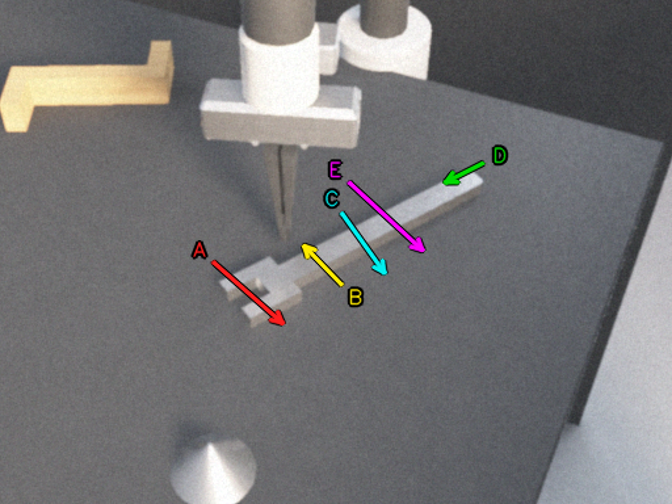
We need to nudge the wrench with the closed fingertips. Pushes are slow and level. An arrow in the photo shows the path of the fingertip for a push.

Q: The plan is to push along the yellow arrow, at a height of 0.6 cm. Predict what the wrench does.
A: It slides, and turns clockwise by about 15° (seen from above).
